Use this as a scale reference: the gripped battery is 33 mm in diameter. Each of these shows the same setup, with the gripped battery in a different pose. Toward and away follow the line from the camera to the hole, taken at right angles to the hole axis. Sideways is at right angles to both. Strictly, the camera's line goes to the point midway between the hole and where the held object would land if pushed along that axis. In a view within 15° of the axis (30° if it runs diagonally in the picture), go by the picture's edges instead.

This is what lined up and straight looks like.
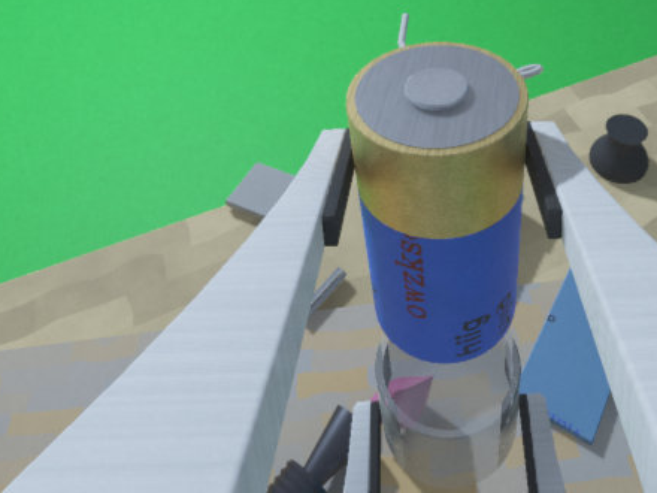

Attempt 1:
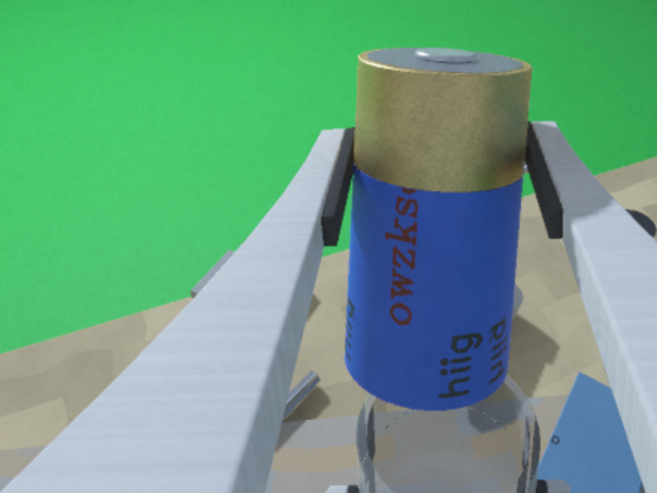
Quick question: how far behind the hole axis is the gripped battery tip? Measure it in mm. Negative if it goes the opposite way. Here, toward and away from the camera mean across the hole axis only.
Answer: 4.3
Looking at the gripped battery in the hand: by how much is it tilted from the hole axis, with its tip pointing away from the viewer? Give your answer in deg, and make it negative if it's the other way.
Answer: -16.0
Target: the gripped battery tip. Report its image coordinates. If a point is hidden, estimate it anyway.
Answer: [426, 356]
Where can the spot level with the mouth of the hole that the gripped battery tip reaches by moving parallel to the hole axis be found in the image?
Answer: [426, 407]

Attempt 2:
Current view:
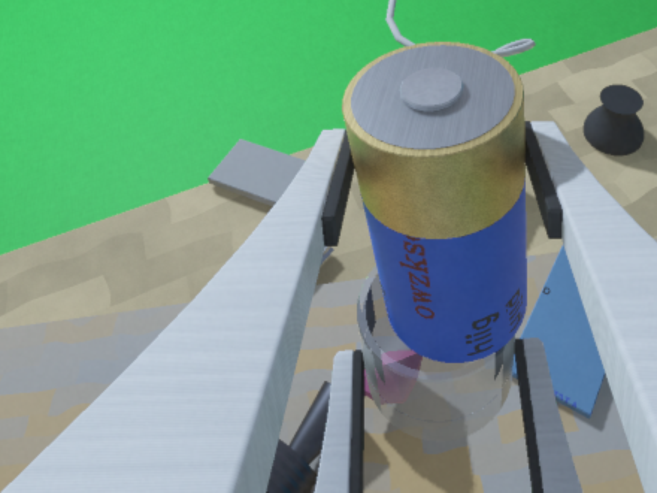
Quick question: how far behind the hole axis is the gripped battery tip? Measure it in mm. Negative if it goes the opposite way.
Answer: 0.2
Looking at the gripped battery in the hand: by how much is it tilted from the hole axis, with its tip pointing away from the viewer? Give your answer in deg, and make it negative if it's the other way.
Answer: 0.0
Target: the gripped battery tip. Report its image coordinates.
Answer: [455, 295]
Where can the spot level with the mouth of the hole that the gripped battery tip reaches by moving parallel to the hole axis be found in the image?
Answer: [456, 301]

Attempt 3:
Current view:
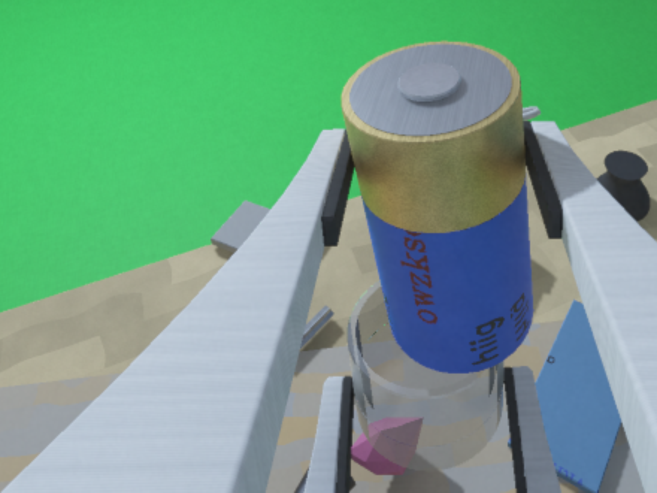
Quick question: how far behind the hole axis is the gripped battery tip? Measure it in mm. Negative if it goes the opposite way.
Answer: -2.9
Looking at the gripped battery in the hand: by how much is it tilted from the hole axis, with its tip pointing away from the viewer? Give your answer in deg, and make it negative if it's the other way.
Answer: 2.8
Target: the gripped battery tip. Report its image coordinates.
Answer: [460, 307]
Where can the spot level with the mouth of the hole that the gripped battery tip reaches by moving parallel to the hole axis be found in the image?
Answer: [461, 333]

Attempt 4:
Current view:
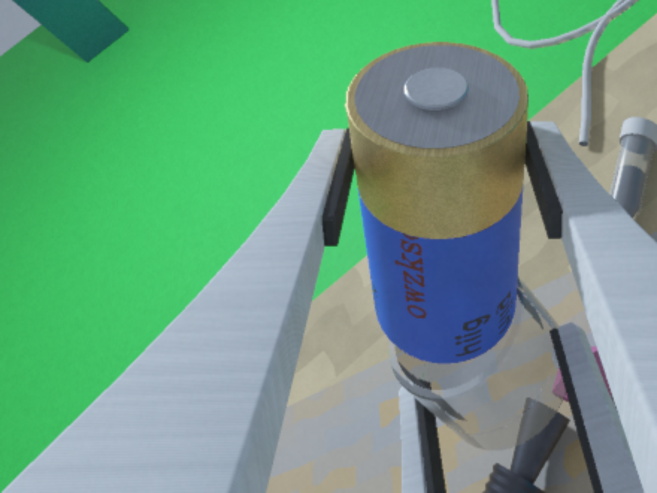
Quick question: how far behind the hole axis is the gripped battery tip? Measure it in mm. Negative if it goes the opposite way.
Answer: -1.5
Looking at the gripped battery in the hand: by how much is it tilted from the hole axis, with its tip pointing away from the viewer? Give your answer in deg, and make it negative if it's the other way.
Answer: 18.4
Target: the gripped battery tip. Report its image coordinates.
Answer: [444, 296]
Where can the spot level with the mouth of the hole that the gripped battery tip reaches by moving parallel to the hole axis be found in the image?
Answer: [462, 315]
